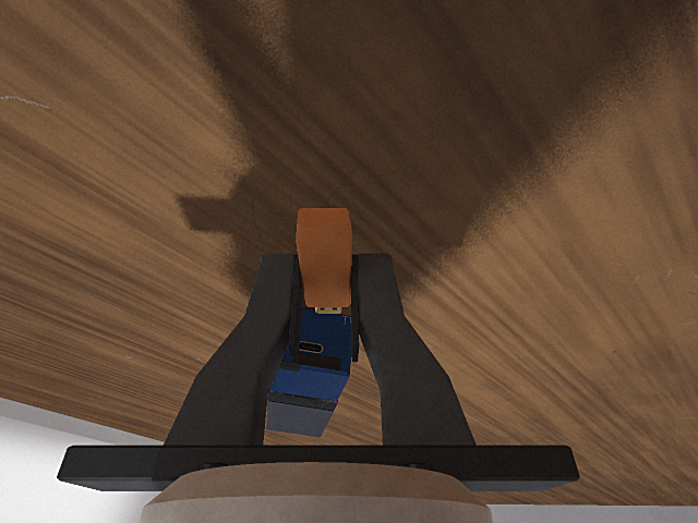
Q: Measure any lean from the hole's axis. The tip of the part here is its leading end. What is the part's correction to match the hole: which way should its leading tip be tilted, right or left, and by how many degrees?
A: Left, 9.4 degrees
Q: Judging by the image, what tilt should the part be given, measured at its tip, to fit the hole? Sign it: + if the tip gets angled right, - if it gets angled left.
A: -9.4°
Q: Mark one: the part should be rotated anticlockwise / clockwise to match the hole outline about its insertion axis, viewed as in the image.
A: clockwise
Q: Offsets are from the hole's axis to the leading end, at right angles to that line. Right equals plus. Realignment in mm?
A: -3 mm
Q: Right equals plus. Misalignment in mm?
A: 3 mm
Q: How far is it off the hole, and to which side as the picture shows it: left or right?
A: 3 mm to the right
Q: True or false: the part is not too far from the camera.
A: False
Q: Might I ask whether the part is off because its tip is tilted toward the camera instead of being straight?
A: No
